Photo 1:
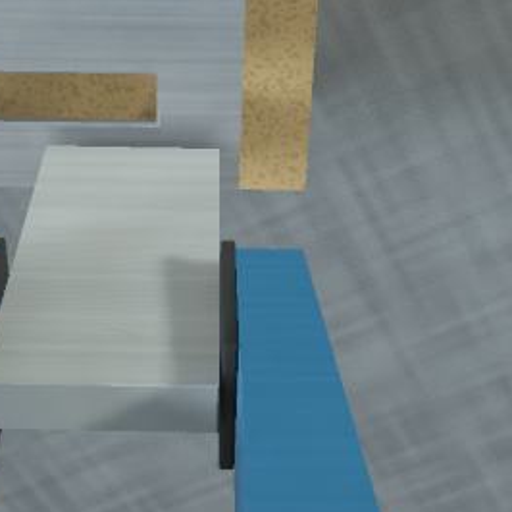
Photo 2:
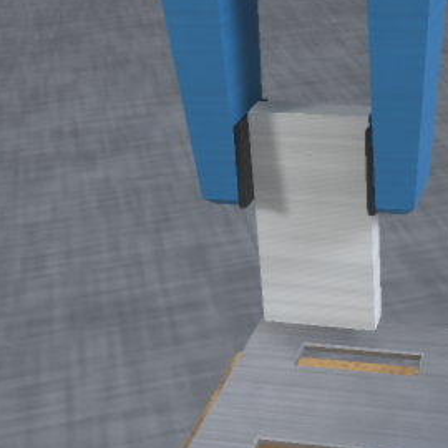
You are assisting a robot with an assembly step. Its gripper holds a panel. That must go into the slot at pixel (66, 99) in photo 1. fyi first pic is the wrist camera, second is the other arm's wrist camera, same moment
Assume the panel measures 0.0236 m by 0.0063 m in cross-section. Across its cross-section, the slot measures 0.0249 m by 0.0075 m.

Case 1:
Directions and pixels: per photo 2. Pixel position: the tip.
(322, 318)

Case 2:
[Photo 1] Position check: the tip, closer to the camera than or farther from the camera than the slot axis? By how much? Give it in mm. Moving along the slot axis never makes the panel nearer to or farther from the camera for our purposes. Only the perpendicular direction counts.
farther, 7 mm

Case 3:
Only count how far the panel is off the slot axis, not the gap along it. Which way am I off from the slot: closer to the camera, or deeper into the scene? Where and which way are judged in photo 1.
Deeper into the scene.

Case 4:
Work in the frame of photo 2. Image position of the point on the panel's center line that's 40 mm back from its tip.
(313, 141)

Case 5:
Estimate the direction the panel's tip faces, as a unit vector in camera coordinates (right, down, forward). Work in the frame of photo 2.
[0.04, 0.91, 0.42]

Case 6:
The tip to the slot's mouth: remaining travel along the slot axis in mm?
4 mm

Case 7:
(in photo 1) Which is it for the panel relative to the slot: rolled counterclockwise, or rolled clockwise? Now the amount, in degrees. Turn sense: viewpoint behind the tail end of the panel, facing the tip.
0°

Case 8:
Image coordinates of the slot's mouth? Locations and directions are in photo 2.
(358, 358)

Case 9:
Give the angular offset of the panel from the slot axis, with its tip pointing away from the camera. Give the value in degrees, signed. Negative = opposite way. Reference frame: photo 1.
0

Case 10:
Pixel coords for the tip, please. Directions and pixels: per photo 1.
(133, 166)

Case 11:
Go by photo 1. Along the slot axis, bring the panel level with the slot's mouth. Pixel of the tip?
(134, 153)

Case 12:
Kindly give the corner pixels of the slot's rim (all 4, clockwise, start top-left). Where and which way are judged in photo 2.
(303, 343), (421, 353), (415, 374), (293, 363)

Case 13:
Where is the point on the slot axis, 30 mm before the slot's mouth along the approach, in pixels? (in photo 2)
(350, 226)

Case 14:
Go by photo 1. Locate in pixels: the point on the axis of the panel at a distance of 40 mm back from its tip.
(106, 362)

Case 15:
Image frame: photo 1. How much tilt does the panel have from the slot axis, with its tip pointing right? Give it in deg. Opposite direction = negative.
+1

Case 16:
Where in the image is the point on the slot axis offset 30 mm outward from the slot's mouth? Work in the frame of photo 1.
(36, 221)

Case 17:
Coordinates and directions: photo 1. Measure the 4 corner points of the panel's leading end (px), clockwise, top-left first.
(46, 145), (219, 148), (218, 187), (49, 184)

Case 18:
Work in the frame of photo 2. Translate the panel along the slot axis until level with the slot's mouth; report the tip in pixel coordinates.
(323, 332)

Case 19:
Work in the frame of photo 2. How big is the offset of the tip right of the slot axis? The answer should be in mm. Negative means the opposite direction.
-7

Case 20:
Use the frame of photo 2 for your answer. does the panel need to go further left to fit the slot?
no
